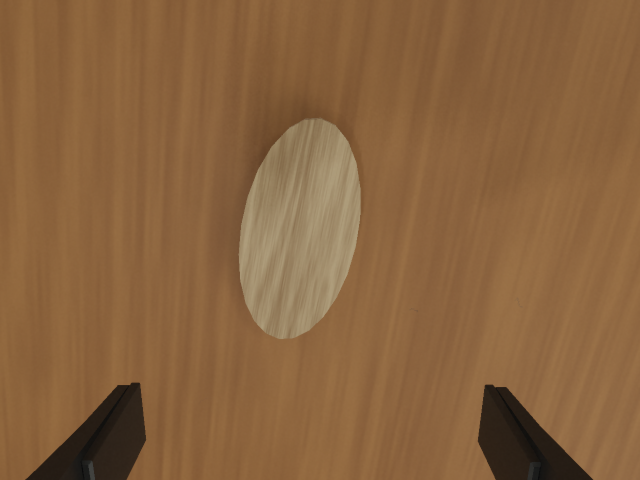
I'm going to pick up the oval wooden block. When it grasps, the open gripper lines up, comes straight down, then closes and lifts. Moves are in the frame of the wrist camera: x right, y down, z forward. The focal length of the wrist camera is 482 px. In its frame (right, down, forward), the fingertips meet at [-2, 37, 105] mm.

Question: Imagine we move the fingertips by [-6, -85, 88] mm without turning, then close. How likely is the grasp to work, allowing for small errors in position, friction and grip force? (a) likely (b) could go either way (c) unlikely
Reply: c
